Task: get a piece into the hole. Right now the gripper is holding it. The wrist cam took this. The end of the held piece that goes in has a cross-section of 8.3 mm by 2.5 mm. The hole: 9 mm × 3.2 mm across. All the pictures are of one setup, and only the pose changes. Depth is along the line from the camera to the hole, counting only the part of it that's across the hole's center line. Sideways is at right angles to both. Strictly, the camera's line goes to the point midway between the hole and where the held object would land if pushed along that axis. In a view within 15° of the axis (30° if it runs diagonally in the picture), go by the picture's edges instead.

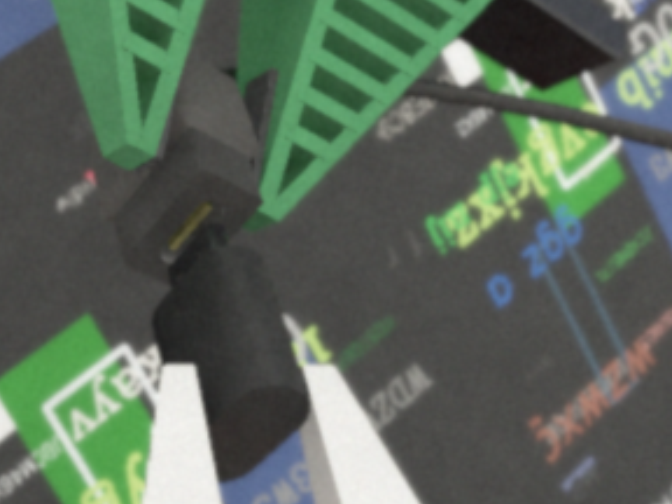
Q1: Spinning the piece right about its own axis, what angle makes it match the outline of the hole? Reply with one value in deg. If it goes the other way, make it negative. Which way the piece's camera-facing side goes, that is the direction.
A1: 0

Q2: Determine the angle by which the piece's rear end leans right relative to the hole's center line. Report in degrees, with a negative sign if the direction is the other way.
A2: 0

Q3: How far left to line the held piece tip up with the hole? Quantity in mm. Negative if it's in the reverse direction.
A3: 0

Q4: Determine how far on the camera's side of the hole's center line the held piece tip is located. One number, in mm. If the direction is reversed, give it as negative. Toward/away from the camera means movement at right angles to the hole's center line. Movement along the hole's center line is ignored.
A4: 0

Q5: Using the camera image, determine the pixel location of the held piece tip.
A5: [195, 249]

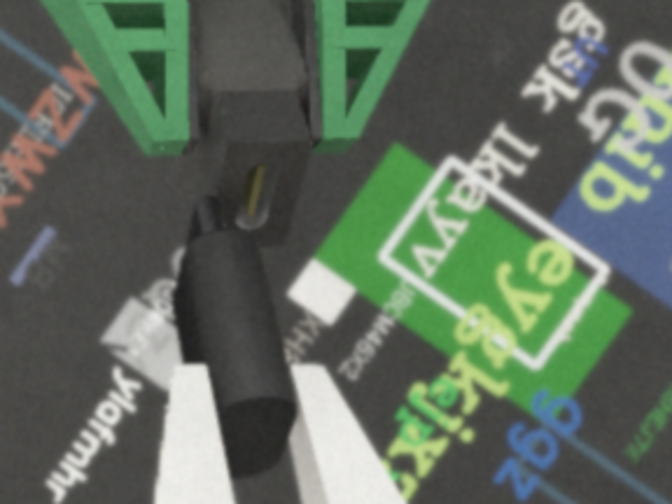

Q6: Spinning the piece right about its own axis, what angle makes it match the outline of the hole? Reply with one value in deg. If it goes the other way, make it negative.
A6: 0

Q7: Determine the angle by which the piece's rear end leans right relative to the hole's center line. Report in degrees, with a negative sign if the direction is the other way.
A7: 0

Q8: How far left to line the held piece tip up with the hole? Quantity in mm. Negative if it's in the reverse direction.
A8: -6

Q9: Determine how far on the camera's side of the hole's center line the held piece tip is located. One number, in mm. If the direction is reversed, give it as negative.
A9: -1

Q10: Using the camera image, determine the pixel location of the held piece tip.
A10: [202, 222]

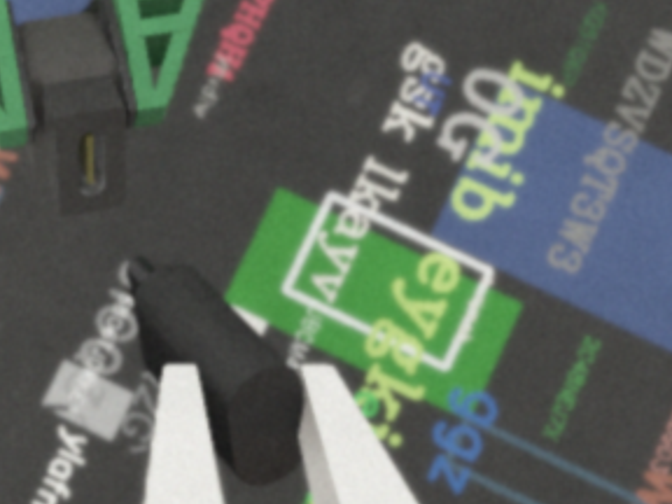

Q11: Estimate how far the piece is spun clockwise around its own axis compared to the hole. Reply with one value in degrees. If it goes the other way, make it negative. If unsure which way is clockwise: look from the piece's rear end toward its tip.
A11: -7

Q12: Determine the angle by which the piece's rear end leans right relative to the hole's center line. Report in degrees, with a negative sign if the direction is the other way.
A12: 13

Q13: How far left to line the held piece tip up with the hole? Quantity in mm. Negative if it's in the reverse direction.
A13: 0

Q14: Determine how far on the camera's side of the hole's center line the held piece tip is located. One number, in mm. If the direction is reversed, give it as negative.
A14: 0

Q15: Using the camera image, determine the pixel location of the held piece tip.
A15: [140, 287]

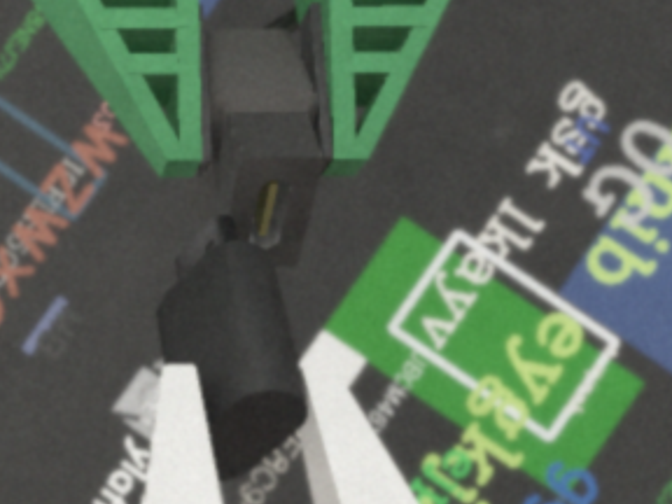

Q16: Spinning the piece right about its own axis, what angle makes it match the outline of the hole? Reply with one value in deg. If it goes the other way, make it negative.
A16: -30

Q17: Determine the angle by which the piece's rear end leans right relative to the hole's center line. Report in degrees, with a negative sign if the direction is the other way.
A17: -1

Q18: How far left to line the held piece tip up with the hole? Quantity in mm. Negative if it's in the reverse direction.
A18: -7

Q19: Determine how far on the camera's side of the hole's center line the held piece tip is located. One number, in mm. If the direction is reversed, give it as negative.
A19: -1

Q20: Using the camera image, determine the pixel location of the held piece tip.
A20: [203, 240]

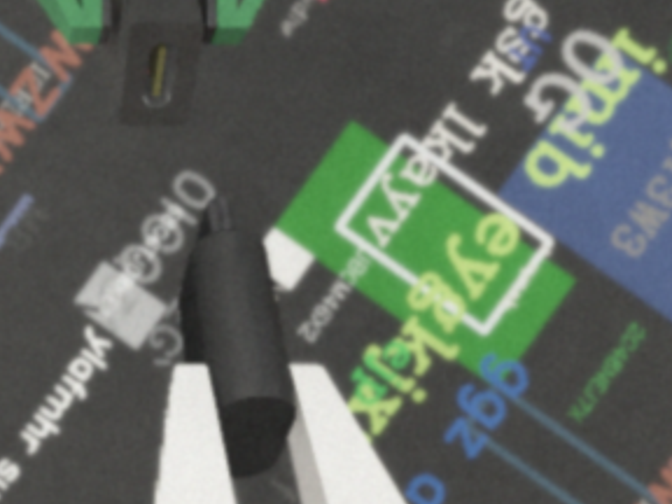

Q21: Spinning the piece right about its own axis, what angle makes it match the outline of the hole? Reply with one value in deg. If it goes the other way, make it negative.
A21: -1

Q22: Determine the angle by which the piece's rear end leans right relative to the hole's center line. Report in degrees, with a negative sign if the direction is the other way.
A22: -2

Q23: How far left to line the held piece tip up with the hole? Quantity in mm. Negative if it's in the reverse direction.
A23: 2

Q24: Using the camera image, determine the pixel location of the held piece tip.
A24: [212, 222]

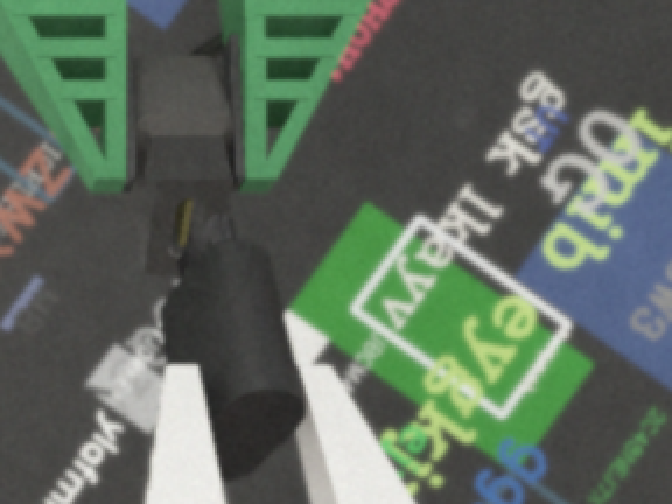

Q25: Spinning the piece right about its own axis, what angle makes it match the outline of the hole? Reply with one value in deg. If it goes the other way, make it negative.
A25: -24

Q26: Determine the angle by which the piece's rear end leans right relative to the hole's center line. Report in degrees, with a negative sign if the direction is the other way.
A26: 0

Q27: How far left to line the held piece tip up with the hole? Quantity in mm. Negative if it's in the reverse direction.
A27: 2

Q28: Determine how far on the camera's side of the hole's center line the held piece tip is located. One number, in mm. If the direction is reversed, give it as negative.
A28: 7

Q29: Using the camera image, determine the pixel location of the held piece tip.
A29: [204, 240]

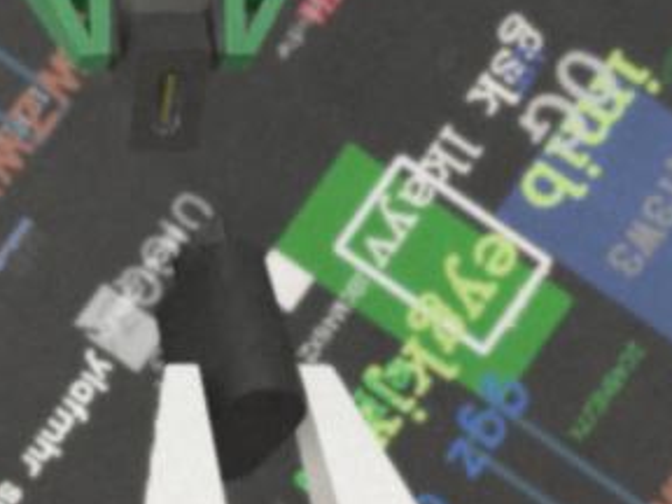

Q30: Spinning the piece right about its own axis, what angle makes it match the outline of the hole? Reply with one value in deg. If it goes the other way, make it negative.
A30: -25

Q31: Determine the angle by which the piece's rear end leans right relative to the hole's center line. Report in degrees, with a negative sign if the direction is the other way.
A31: 1

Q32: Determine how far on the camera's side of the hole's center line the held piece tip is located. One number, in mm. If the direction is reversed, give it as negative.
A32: 0

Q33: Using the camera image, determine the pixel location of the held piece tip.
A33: [197, 241]
